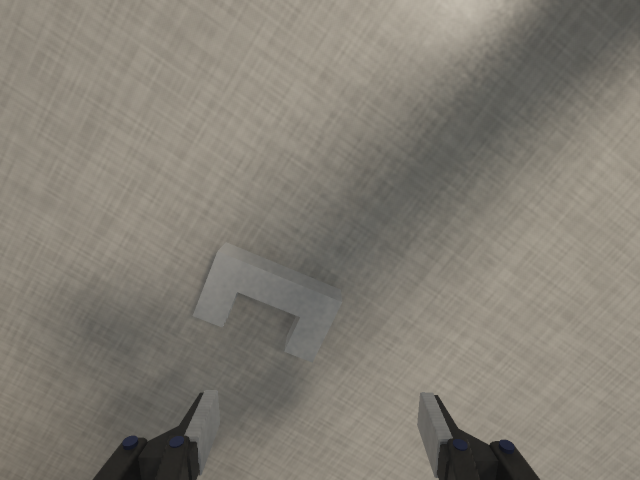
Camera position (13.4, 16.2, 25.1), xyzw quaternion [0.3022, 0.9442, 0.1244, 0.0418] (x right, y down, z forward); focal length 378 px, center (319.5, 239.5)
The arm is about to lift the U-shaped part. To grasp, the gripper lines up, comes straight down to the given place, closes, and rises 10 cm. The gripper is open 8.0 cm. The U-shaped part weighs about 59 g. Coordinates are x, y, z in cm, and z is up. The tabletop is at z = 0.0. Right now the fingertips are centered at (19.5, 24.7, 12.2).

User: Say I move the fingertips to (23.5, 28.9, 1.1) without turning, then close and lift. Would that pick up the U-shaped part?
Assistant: No.
